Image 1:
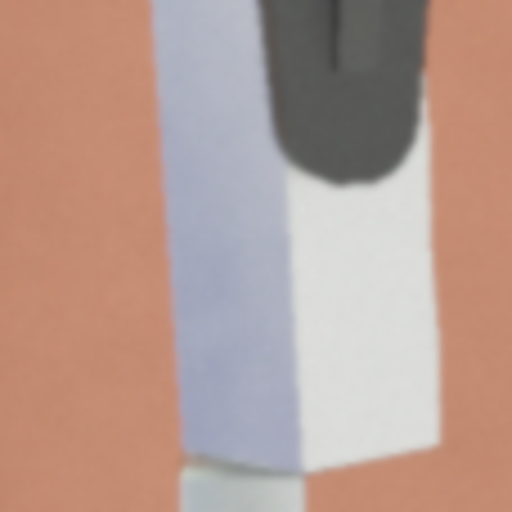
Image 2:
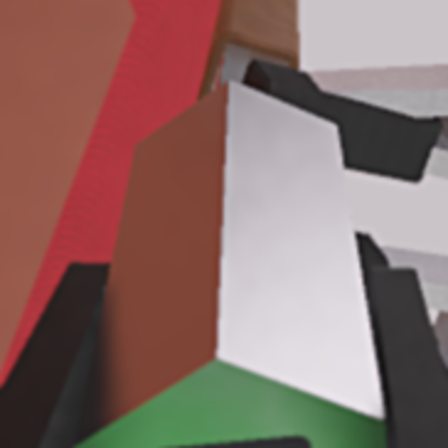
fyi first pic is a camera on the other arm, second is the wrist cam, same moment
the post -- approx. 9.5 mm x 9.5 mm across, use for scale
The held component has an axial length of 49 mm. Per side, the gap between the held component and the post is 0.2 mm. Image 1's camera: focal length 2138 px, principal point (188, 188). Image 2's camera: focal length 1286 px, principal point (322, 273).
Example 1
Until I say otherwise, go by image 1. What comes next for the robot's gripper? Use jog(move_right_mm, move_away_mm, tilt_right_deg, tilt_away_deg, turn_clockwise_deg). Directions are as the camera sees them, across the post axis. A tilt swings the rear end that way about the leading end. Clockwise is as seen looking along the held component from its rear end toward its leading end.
jog(-5.7, -0.8, 4, 3, 23)
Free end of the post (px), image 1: (240, 453)
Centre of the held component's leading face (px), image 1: (314, 427)
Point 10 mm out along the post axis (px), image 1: (240, 325)
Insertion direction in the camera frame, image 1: [0.00, 0.99, 0.16]
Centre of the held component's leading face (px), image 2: (242, 186)
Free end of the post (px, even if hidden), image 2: (231, 233)
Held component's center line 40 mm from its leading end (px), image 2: (239, 424)
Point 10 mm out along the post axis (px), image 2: (227, 273)
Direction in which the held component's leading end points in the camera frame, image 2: [-0.05, -0.47, 0.88]
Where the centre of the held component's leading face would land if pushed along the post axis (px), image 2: (242, 180)
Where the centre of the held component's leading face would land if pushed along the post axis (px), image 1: (314, 451)
